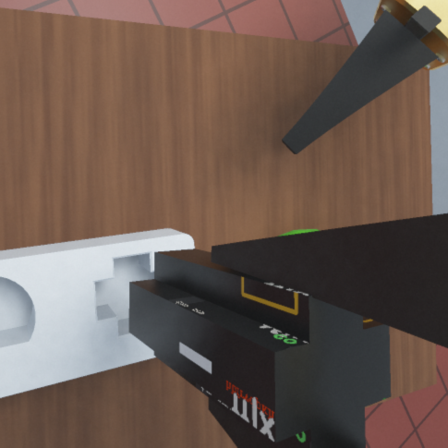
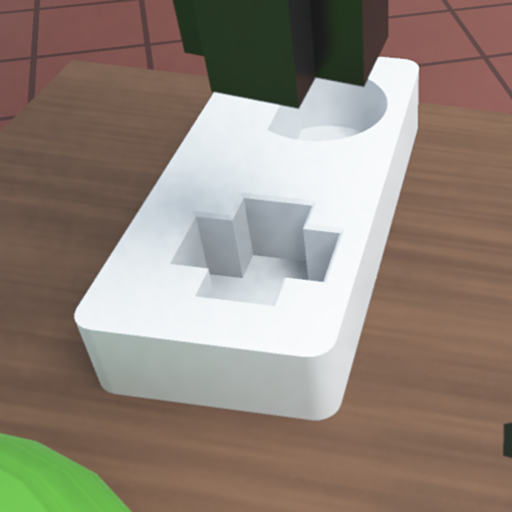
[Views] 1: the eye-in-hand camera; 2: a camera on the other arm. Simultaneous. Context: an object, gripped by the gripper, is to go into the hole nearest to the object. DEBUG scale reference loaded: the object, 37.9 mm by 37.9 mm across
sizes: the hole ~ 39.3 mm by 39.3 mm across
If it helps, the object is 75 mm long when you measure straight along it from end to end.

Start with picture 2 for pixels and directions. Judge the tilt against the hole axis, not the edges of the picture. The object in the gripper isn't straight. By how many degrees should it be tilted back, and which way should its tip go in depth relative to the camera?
7.3°, tip toward the camera
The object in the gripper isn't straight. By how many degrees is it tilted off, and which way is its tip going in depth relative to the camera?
7.3°, tip away from the camera
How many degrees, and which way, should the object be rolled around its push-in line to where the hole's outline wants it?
5.4° counterclockwise.
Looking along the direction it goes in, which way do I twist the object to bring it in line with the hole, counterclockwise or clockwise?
Twist it 5.4° counterclockwise.
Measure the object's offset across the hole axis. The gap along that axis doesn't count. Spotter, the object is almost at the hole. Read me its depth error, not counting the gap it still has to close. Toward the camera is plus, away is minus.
+4.4 mm
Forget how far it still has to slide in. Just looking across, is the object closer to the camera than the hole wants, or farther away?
closer
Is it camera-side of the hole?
Yes.
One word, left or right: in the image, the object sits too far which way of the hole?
right
